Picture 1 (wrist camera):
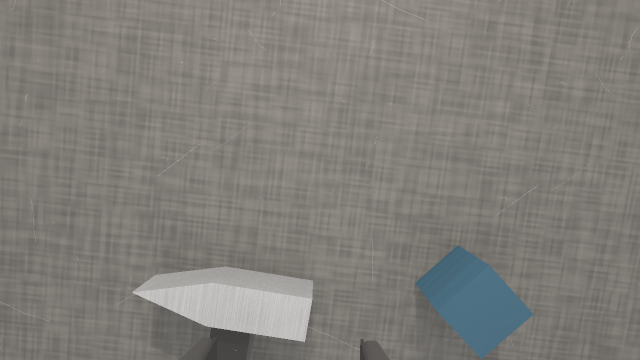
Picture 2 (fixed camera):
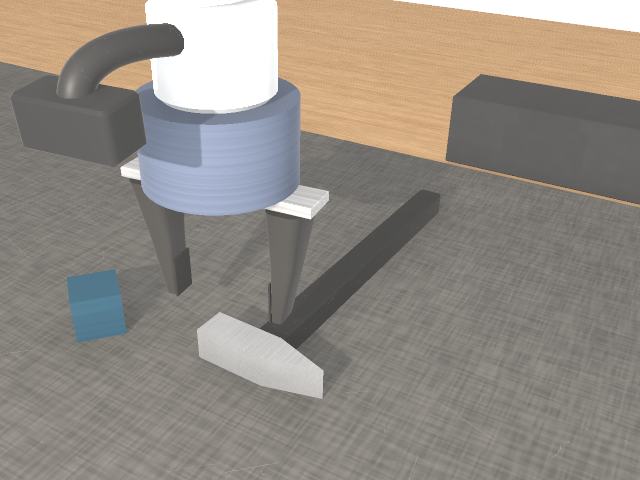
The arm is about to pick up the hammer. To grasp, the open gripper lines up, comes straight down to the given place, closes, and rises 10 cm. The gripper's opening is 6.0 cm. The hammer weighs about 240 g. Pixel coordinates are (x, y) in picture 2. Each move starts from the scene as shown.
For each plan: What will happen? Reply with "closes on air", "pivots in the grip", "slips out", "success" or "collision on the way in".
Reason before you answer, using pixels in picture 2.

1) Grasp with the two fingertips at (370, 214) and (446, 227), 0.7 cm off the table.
Way in: clear.
The fingers overlap it by 0.8 cm from their tips.
Width at the pads: 2.2 cm
Once gripped, the pads press on it about 10° from head-on.
Weight: about 240 g
Center of mass: (273, 336), 17.6 cm horizontally from the middle of where it's gripped
That's more twist than the pads can resist.
Answer: pivots in the grip

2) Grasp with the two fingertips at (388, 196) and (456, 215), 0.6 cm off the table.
Way in: clear.
The fingers overlap it by 0.9 cm from their tips.
Width at the pads: 1.8 cm
Once gripped, the pads press on it head-on.
Weight: about 240 g
Center of mass: (273, 336), 20.7 cm horizontally from the middle of where it's gripped
That's more twist than the pads can resist.
Answer: pivots in the grip

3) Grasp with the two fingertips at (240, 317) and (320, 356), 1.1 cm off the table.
Way in: clear.
The fingers overlap it by 0.4 cm from their tips.
Width at the pads: 1.8 cm
Once gripped, the pads press on it head-on.
Weight: about 240 g
Center of mass: (273, 336), 0.2 cm horizontally from the middle of where it's gripped
The pads can hold that.
Answer: success
